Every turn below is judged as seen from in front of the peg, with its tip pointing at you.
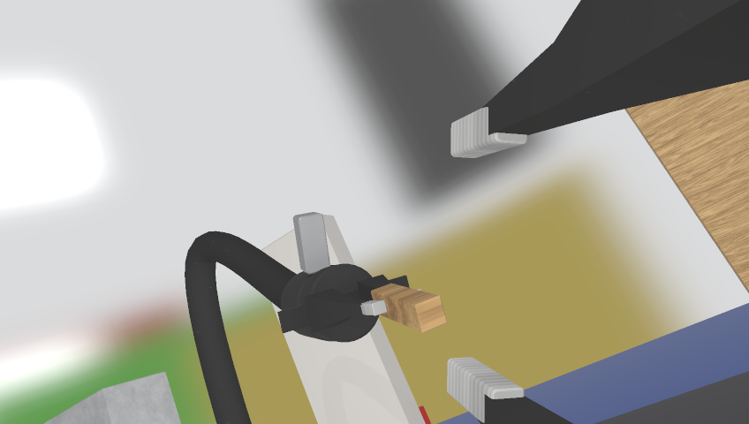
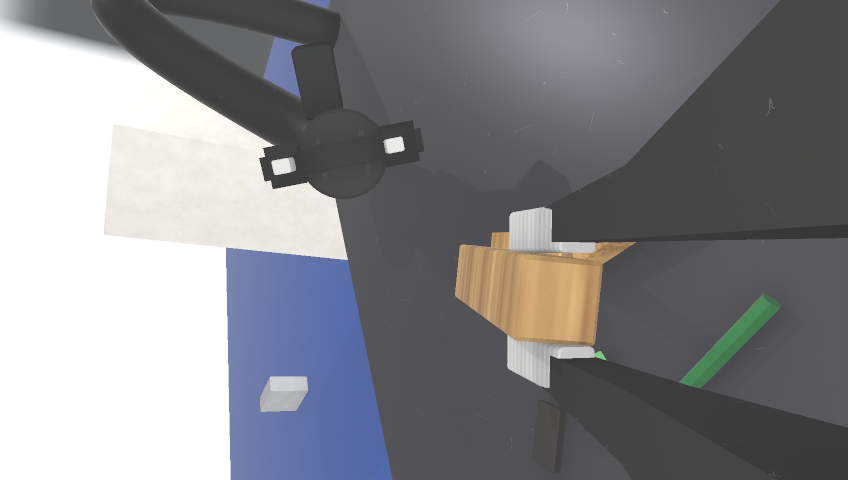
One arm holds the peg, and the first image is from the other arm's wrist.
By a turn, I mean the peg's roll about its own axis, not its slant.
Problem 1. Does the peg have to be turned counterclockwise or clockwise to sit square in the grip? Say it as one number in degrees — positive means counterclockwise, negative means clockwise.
-4.2
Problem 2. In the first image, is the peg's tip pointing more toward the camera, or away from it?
Toward
